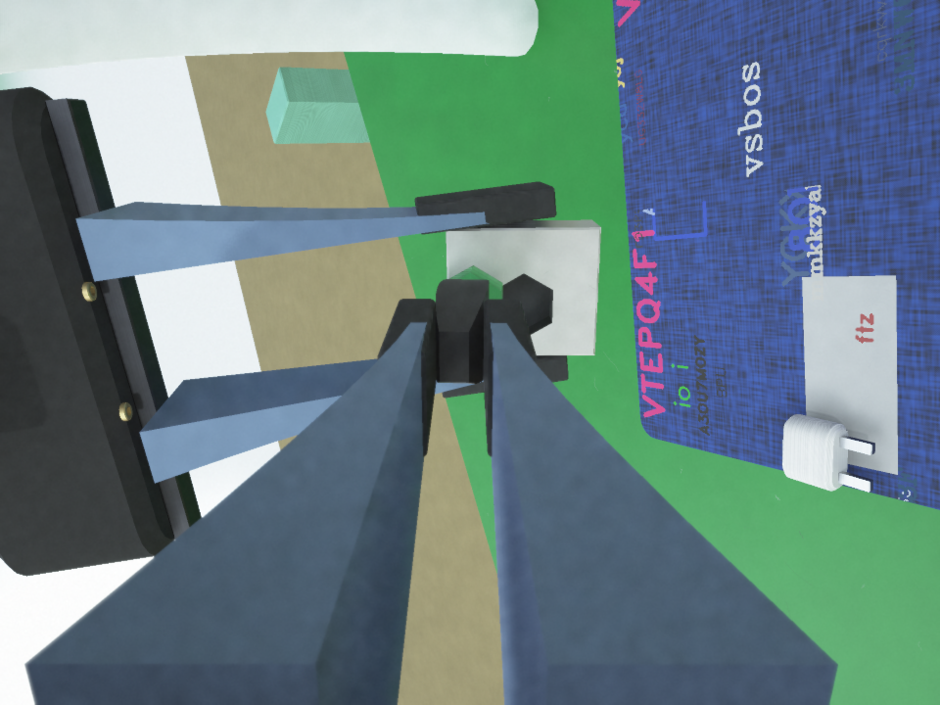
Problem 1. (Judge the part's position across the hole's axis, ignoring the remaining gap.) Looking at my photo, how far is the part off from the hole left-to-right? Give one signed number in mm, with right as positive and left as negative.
-14.1 mm
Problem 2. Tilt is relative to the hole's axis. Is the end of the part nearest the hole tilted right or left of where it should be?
right
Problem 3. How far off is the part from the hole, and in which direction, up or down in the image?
2.8 mm up
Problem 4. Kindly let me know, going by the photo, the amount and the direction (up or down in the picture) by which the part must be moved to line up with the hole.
Down, 2.8 mm
